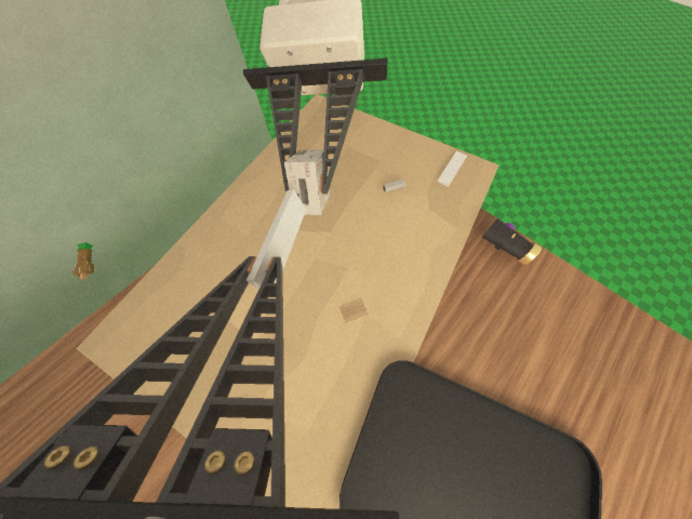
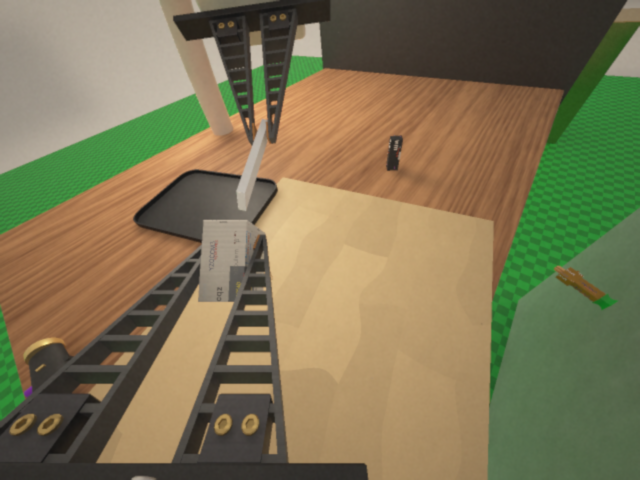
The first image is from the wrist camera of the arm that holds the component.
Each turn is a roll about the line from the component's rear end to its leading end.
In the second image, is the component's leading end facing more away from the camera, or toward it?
toward

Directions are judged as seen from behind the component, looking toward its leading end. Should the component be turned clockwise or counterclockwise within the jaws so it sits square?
clockwise

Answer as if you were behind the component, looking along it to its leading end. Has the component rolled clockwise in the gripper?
no

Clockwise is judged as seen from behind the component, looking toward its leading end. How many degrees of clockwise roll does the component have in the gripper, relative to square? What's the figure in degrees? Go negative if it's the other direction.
-19.0

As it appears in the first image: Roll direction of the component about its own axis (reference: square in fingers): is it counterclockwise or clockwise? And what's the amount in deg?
counterclockwise, 19.0°
